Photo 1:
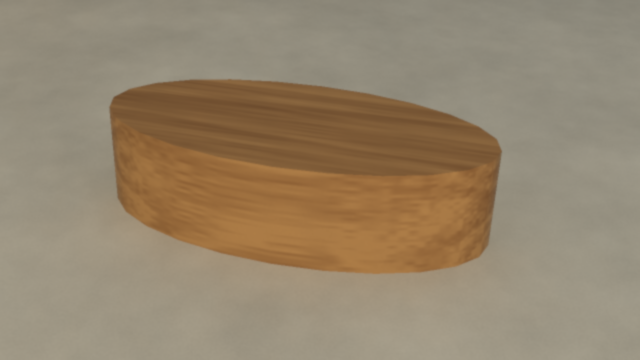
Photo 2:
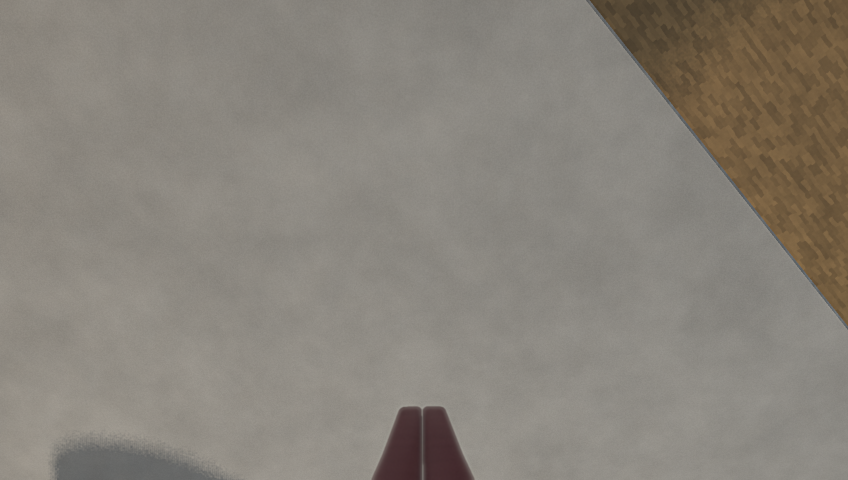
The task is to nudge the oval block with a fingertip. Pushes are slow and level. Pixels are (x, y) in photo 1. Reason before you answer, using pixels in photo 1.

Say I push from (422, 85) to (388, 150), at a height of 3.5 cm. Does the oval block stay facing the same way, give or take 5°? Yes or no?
Center of mass: (298, 170)
Looking along the push, its line passes 3.7 cm left of the center of mass.
Pushing on the left turns it clockwise.
Answer: No
